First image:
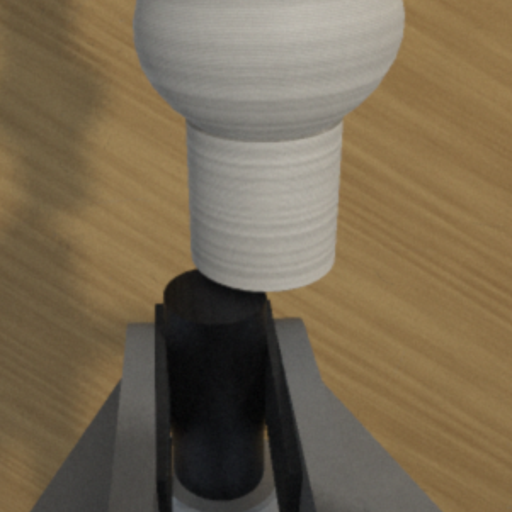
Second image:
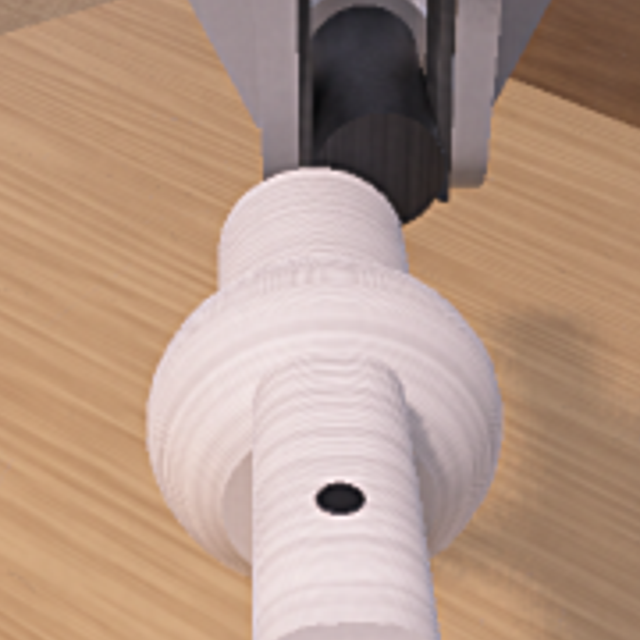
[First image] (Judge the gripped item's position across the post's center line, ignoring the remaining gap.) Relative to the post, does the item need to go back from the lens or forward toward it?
Forward toward the lens, 10 mm.

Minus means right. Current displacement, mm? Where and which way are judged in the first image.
-7 mm
